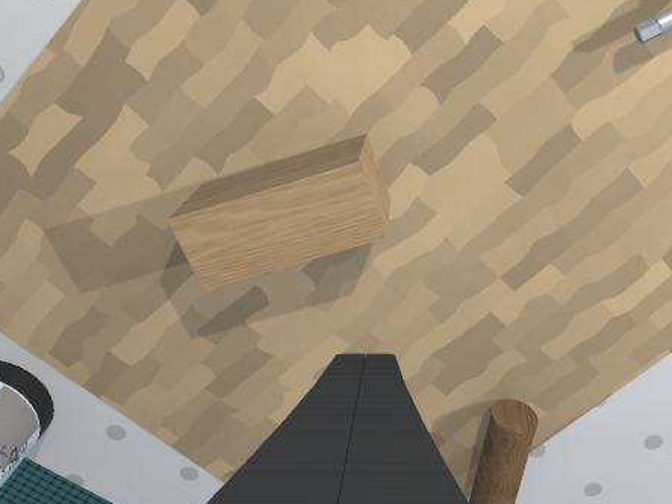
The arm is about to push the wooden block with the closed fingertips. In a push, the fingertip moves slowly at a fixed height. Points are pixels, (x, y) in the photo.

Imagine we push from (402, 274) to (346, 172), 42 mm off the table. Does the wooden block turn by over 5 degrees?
Yes.

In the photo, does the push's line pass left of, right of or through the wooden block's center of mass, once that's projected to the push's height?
Right of it

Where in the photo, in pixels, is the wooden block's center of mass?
(288, 209)

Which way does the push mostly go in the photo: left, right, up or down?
up
